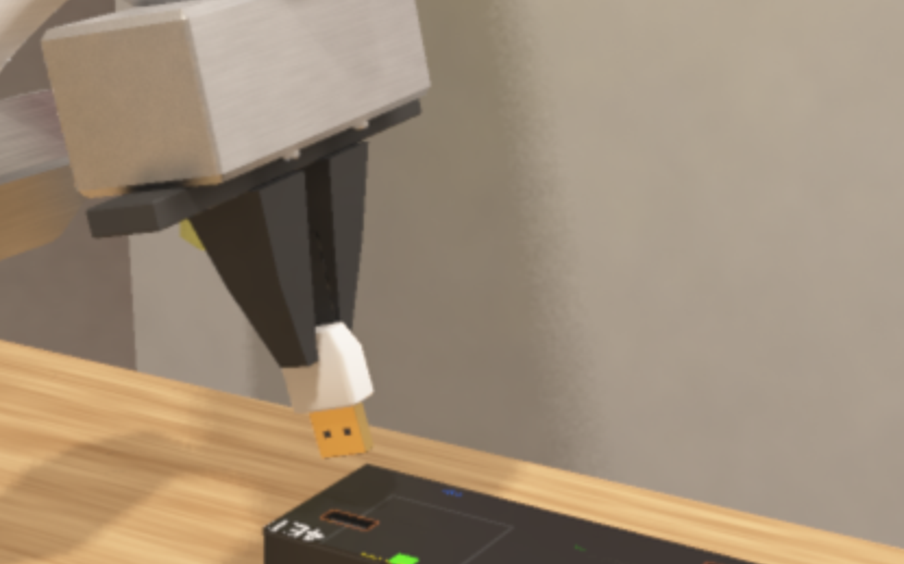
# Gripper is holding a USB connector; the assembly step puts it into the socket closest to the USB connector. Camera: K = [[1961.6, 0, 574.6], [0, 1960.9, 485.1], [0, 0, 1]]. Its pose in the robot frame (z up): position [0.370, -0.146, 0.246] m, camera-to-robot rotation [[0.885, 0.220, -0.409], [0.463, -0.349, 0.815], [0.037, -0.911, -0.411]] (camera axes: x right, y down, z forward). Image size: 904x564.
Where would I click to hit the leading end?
(348, 453)
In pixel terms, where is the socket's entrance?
(349, 520)
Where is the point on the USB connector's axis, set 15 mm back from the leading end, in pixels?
(330, 391)
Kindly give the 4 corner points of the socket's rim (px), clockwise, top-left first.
(321, 518), (333, 510), (377, 522), (366, 530)
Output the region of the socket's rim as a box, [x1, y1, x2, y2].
[321, 510, 377, 530]
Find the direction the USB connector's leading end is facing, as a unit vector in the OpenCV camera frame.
[0.23, 0.93, 0.27]
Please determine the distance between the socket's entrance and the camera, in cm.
46.1 cm
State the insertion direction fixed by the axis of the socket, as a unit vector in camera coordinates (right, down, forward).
[-0.04, 0.91, 0.41]
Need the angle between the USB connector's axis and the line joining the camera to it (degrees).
77°
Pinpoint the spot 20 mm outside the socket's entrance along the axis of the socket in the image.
(348, 441)
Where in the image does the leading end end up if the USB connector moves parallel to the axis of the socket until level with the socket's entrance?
(348, 517)
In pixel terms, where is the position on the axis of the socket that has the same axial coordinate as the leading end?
(348, 455)
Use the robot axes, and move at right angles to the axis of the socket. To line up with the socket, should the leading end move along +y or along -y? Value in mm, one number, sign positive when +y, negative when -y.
-1.1
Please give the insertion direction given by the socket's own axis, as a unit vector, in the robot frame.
[0.00, 0.00, -1.00]
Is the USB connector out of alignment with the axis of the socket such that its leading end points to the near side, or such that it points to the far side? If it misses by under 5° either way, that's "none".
near side
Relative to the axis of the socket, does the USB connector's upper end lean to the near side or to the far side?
far side
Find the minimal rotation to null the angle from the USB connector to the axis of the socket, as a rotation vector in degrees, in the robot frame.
[0, 17, 0]
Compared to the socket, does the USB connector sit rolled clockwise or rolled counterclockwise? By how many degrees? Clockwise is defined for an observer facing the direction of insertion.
counterclockwise, 8°
